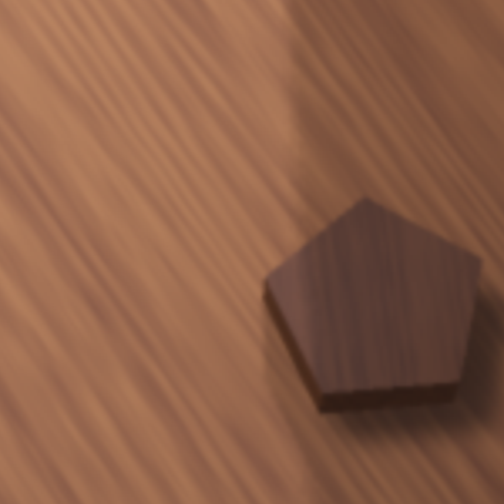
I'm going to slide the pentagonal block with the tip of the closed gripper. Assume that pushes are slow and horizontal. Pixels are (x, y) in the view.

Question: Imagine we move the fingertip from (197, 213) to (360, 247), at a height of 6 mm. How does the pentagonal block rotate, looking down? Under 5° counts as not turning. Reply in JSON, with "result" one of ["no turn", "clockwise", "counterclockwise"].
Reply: {"result": "clockwise"}
